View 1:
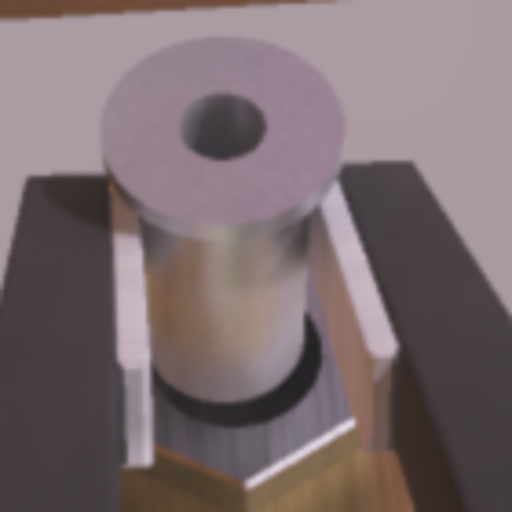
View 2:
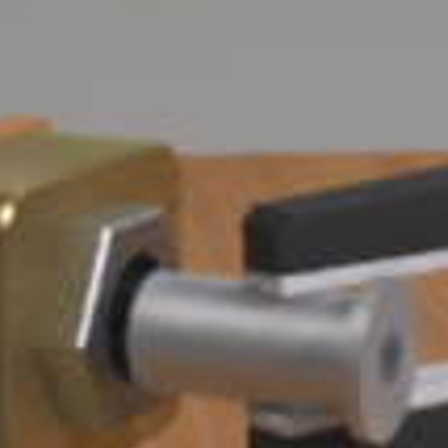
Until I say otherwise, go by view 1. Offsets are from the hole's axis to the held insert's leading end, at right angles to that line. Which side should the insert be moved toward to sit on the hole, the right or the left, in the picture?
right
